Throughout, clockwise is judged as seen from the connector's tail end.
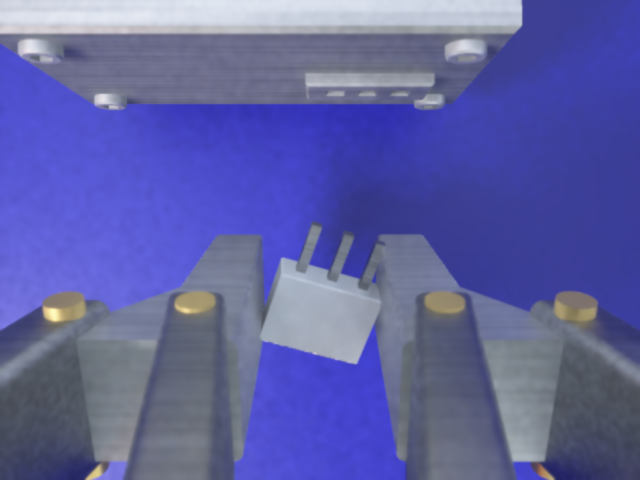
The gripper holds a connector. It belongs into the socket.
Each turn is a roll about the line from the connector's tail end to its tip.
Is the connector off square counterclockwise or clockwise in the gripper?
clockwise

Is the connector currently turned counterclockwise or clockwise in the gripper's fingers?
clockwise

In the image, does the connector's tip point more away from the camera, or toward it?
toward
